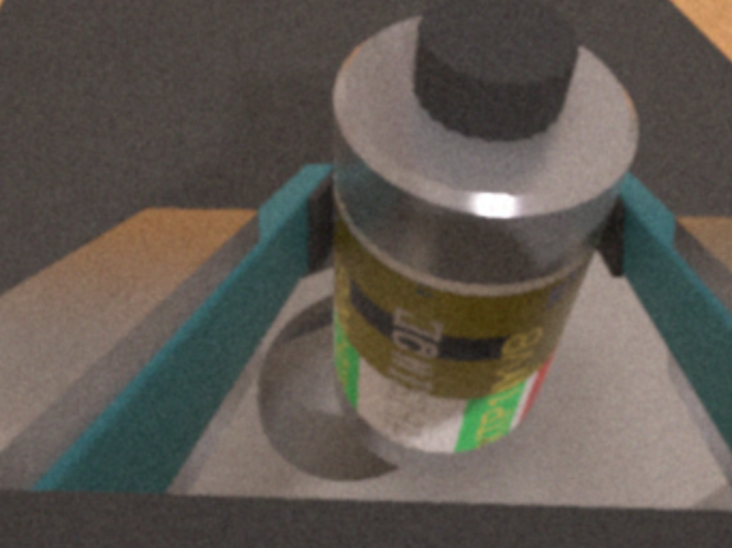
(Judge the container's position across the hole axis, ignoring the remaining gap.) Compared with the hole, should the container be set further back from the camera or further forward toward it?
Further back
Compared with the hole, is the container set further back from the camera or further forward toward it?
Further forward
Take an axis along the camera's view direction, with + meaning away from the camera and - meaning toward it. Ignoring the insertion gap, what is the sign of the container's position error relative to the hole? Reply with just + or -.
-
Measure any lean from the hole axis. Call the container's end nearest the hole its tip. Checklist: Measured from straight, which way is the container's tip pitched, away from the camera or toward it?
The tip is pitched 2° away from the camera.
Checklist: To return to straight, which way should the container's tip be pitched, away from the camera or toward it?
The tip should be pitched 2° toward the camera.
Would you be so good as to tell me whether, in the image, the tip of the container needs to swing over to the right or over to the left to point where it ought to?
It needs to swing 7° over to the right.
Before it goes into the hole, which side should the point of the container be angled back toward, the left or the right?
It should be angled back toward the right.
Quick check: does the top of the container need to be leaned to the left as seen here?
Yes.
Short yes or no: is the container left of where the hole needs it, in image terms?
No
